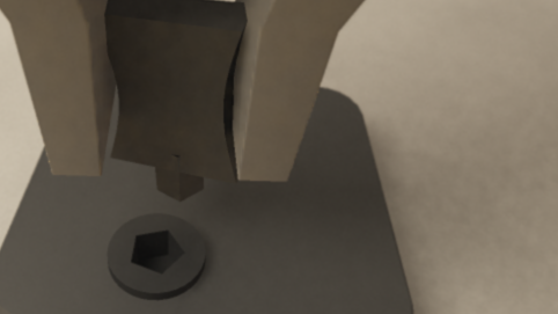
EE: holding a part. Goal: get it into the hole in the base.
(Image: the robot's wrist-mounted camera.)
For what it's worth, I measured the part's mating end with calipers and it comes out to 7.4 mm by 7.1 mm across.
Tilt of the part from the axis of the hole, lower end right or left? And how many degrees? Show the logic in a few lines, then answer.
Lower end at [180, 185]
30 mm back along its center line: [171, 17]
If it were straight, that would be at [181, 17]
The difference has a component of 9.5 px left
At about 7.87 px/mm, that's 9.5 / 7.87 = 1.2 mm
Its back end leans asin(1.2 / 30) = 2° that way, so its lower end points right
Answer: Right, 2°
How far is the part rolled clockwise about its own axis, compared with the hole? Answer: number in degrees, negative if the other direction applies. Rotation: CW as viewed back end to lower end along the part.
+13
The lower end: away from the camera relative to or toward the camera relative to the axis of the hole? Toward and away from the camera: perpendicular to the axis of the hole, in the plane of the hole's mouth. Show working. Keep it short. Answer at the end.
Lower end at [180, 185], hole at [156, 250]
Gap along the axis ≈ 7.2 mm
Pushed straight in, it lands at [180, 215]
Its miss has a component of 34.8 px away from the camera
Scale that way ≈ 4.78 px/mm
Offset = 34.8 / 4.78 = 7.3 mm
Answer: Away
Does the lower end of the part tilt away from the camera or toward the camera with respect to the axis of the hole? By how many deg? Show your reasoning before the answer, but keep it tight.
If it were straight, the part would be seen about 45° from end-on
It's seen about 45° from end-on
Its back end leans 45 - 45 = 0°
Answer: 0°
